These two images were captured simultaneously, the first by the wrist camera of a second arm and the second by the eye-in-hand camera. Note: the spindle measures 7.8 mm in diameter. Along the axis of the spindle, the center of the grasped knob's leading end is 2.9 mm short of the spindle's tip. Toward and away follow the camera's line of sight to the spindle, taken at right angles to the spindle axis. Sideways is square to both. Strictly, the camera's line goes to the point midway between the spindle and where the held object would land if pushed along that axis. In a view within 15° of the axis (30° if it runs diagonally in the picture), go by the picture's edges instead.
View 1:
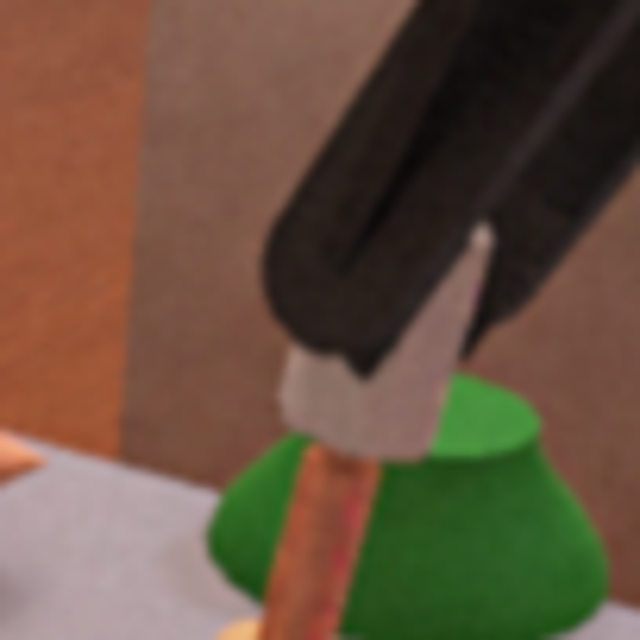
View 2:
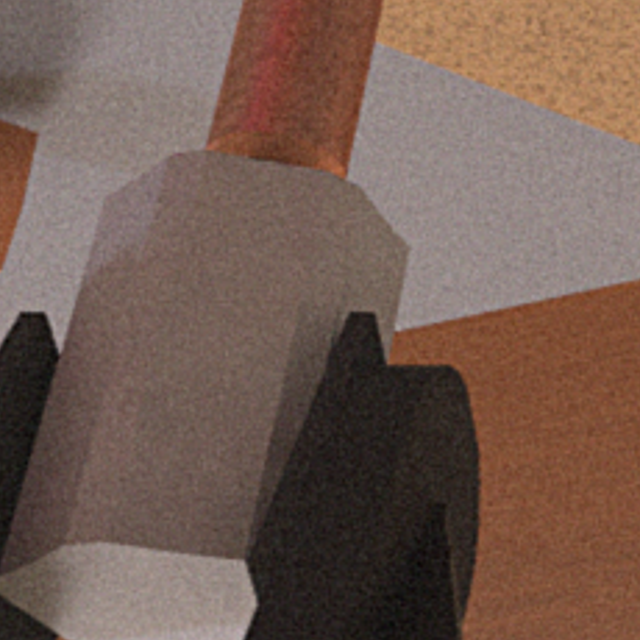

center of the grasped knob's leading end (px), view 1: (353, 426)
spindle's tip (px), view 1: (345, 452)
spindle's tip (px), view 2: (271, 184)
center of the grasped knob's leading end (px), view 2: (260, 226)
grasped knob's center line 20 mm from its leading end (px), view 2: (180, 565)
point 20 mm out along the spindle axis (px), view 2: (194, 513)
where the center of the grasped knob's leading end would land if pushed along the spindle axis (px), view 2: (270, 183)
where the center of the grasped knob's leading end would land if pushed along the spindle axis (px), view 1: (346, 452)
